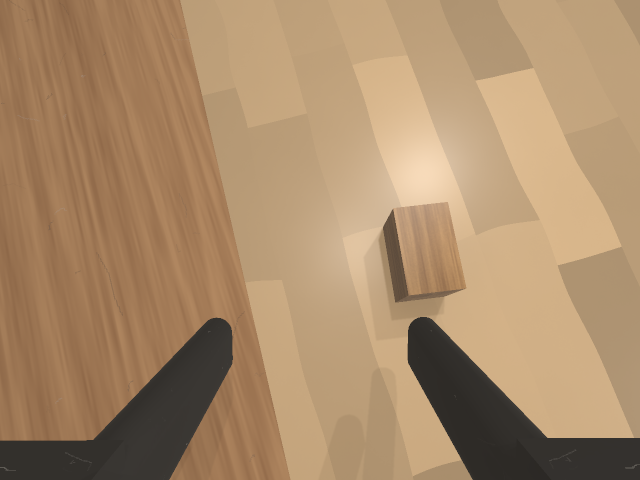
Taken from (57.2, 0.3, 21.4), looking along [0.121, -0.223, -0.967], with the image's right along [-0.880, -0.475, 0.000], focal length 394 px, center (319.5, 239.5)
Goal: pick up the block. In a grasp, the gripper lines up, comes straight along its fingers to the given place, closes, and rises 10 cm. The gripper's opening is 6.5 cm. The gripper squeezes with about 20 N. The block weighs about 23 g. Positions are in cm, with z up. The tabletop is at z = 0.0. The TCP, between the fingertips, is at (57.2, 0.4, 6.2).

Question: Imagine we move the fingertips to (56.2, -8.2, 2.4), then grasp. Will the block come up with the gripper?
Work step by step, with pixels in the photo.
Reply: Open fingertips: (353, 202) and (480, 201)
Their height above the table: 2.4 cm
Way in: clear.
The fingers overlap it by 1.3 cm from their tips.
Width at the pads: 2.7 cm
Once gripped, the pads press on it head-on.
Weight: about 23 g
Center of mass: (420, 254)
The pads can hold that.
Answer: Yes
